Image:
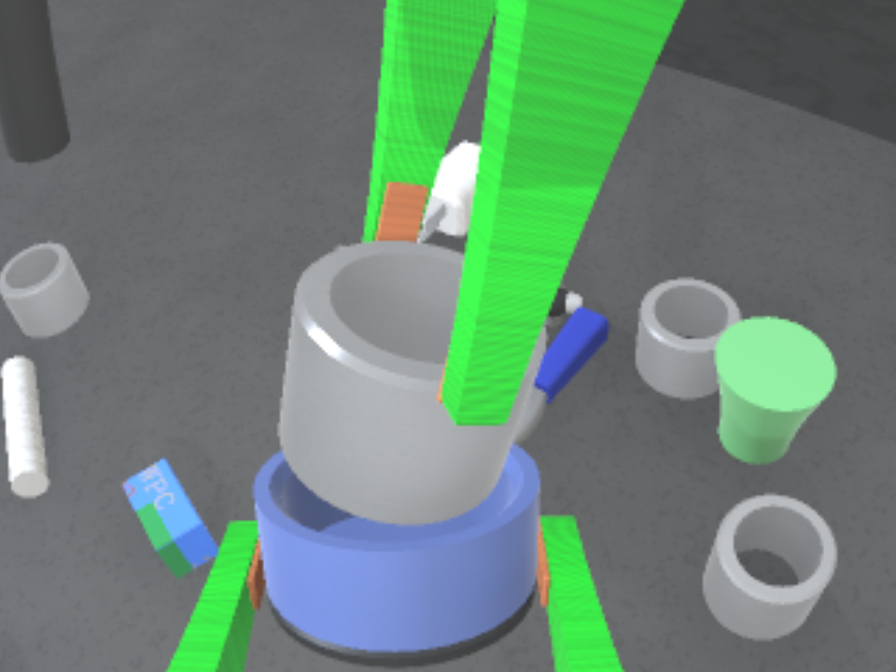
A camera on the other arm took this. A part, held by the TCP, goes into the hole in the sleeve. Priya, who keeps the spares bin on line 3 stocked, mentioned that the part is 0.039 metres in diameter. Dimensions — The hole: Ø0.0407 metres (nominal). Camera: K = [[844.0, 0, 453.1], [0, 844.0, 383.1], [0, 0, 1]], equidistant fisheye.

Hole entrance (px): [396, 475]
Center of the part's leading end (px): [392, 438]
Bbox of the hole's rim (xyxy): [280, 429, 511, 534]
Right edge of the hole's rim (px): [510, 469]
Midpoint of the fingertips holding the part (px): [419, 334]
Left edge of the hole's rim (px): [281, 480]
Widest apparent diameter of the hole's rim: 231 px
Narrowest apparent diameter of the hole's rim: 104 px
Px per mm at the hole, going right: 5.7
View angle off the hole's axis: 63°
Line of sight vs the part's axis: 48°
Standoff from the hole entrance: 7.6 mm
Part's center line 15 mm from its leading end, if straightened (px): [388, 354]
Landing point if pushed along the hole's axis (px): [394, 477]
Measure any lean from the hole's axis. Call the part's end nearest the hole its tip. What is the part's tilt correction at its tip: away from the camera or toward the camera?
The tip needs 19° toward the camera.
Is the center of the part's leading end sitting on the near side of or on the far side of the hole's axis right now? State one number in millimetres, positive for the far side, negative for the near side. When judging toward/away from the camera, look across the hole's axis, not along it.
-0.6
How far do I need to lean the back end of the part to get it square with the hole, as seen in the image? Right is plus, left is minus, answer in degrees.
-12°
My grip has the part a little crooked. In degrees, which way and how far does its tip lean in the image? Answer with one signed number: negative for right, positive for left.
12°
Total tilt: 22°
